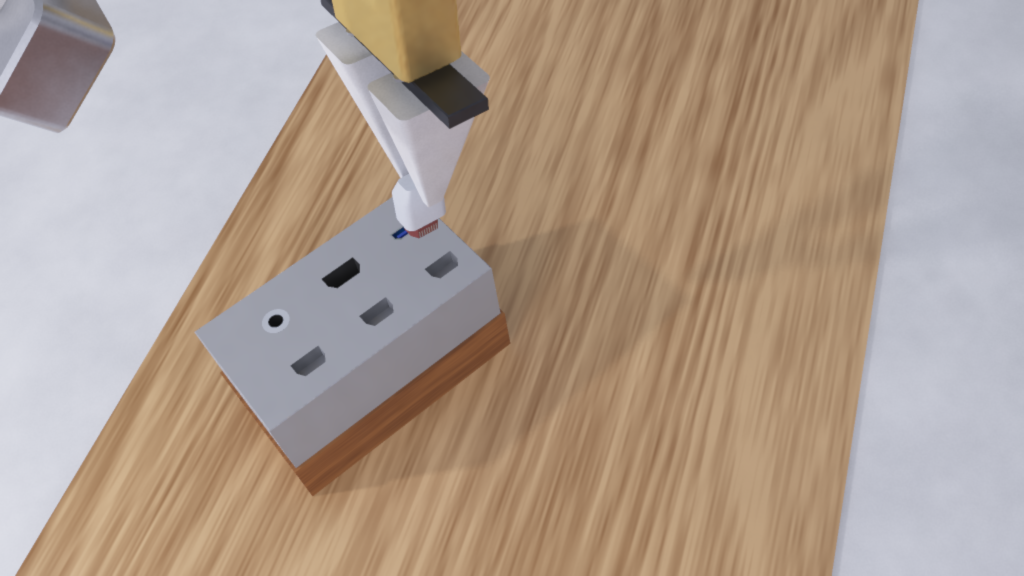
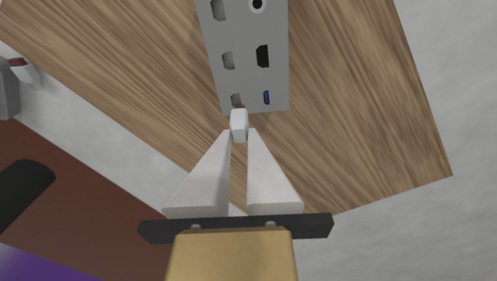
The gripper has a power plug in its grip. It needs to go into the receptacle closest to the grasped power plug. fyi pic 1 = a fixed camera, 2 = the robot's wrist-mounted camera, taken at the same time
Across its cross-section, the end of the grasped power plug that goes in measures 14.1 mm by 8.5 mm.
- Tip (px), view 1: (423, 228)
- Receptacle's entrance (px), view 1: (443, 265)
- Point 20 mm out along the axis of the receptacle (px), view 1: (436, 240)
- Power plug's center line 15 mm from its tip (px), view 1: (419, 204)
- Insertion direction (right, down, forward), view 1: [0.09, 0.55, 0.83]
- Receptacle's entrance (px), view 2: (236, 100)
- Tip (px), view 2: (240, 111)
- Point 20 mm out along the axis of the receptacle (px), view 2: (233, 111)
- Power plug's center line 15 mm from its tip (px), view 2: (239, 123)
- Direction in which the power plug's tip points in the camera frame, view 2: [-0.01, -0.68, 0.73]
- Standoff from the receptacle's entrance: 24.0 mm
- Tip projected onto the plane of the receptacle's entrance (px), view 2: (242, 98)
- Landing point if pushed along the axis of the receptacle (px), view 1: (432, 259)
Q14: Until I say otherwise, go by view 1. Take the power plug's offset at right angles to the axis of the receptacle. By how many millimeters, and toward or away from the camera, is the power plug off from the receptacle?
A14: 5.4 mm away from the camera.
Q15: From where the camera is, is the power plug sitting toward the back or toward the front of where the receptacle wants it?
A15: back
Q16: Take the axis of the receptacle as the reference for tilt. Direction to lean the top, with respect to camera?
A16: Toward the camera.
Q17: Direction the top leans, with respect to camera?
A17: Away from the camera.
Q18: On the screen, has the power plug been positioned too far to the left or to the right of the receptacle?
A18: It has been positioned too far to the left.
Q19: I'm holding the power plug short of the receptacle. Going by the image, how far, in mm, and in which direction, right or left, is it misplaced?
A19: 4.0 mm, left
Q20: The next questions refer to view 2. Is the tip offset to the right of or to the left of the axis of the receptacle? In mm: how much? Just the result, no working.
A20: 5.7 mm right
